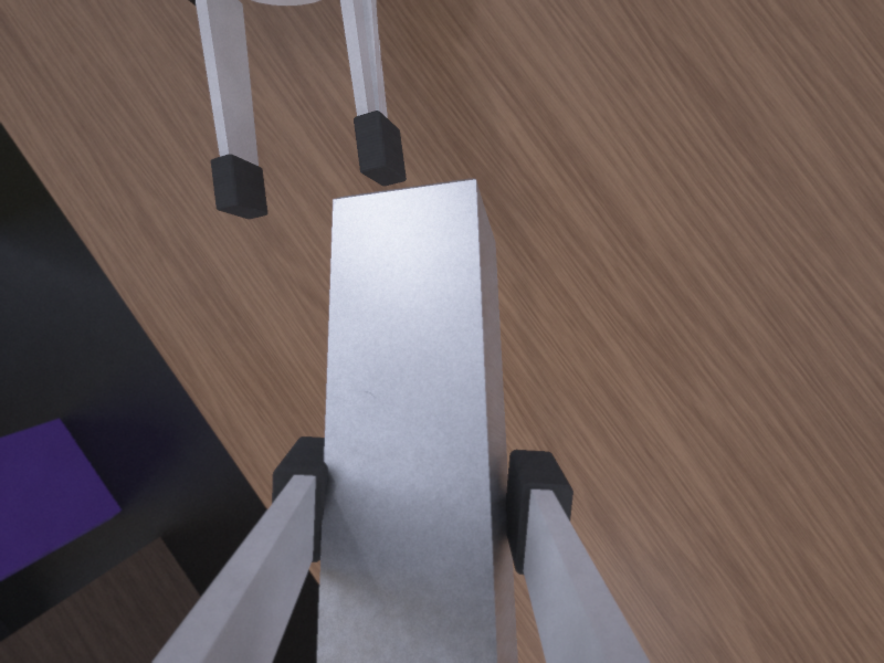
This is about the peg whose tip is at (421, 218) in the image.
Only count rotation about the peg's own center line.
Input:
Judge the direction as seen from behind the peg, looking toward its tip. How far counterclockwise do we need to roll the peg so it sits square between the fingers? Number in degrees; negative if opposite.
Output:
-15
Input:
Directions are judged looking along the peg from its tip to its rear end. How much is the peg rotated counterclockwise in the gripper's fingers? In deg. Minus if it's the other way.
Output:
-15
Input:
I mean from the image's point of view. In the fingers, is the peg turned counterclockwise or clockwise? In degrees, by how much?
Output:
15° counterclockwise
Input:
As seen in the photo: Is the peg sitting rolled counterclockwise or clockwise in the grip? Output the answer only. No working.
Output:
Counterclockwise
